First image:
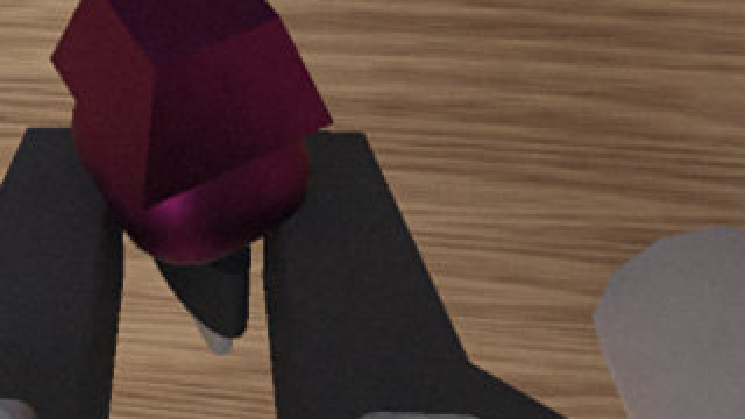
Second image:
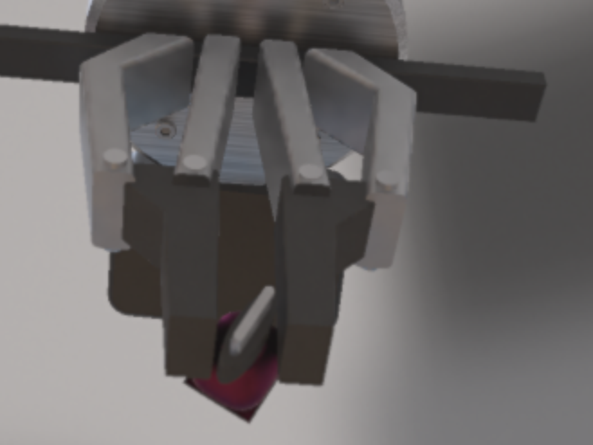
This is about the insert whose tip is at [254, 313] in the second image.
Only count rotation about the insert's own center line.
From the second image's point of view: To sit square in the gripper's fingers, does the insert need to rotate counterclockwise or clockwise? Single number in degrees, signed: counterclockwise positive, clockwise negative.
29.3
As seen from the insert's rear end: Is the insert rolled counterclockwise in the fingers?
yes
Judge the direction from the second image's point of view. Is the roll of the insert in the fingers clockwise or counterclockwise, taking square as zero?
clockwise
